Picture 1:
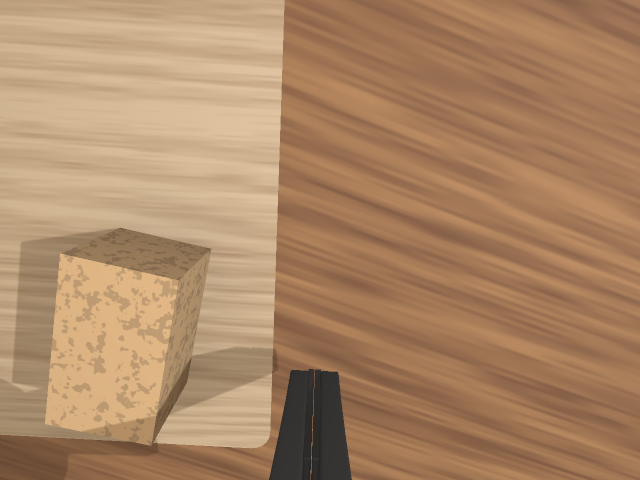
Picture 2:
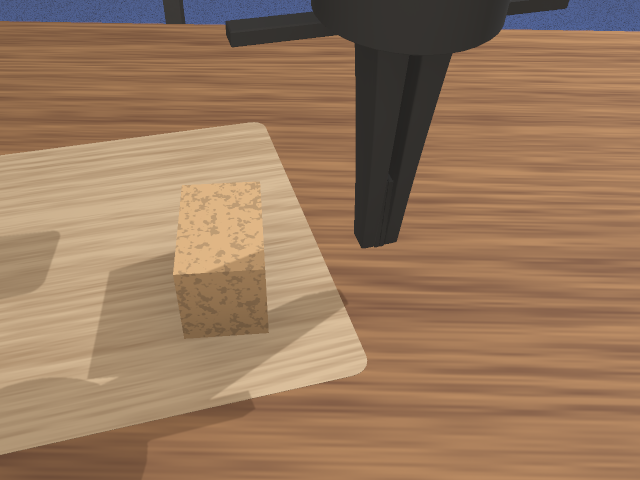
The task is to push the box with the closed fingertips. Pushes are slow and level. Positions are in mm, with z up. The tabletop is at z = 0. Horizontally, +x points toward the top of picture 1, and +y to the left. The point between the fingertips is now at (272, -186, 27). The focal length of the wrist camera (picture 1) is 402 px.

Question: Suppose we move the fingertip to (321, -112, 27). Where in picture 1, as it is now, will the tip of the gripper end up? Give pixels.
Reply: (109, 260)

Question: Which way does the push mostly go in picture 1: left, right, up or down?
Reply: left

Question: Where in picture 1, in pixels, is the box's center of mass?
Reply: (134, 329)

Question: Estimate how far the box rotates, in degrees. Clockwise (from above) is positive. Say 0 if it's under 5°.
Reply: -47
